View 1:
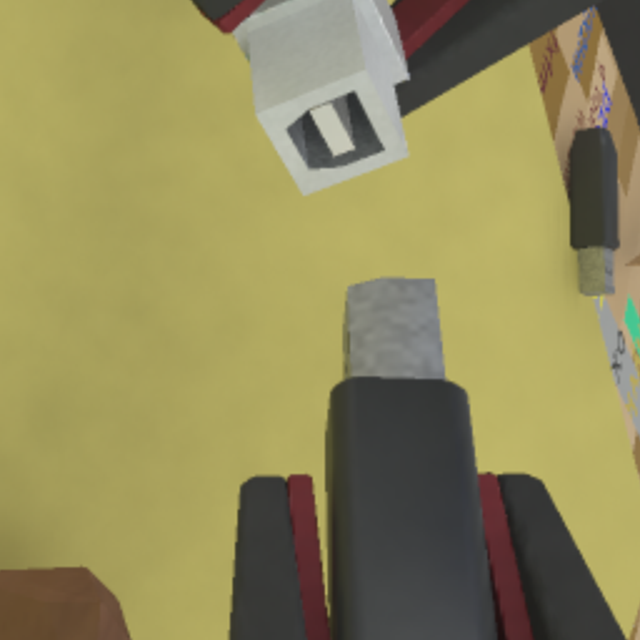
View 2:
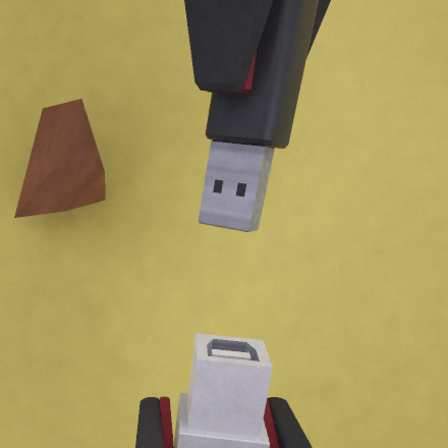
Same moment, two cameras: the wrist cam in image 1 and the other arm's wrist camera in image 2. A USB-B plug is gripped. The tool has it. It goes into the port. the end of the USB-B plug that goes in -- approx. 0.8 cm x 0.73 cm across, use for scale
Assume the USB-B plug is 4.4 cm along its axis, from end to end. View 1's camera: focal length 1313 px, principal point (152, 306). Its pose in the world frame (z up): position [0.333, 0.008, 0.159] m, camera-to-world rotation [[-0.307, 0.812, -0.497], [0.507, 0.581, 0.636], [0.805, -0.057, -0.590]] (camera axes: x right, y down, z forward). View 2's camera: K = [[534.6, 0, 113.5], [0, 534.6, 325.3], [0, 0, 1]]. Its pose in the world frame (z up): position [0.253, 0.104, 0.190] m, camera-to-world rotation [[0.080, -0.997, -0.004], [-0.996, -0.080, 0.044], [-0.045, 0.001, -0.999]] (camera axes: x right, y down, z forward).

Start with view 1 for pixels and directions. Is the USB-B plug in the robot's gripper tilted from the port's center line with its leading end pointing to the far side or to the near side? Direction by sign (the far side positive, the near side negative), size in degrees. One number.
2
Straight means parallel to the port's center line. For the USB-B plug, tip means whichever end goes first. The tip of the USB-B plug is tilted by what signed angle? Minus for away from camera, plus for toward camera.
-2°
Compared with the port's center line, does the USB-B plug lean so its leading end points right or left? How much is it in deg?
Right, 4°
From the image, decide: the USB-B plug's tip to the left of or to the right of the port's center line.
Right
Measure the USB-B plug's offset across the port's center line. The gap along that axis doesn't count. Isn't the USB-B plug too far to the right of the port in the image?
Yes
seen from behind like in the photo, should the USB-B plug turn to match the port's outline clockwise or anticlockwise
anticlockwise
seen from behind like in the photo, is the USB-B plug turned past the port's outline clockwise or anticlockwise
clockwise
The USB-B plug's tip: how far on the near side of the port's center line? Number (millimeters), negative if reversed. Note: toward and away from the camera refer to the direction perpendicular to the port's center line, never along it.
-3
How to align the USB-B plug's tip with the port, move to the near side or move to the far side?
Near side
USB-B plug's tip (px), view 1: (386, 307)
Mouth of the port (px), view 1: (333, 135)
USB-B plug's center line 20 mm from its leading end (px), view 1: (399, 496)
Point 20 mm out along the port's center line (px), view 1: (357, 285)
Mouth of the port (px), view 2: (231, 349)
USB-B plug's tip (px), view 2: (231, 226)
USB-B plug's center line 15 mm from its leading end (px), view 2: (250, 121)
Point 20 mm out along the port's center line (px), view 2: (249, 231)
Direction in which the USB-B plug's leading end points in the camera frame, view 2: [-0.12, 0.94, 0.31]
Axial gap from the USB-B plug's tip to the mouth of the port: 21 mm
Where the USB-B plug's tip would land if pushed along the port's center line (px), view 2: (213, 350)
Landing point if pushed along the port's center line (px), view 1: (359, 151)
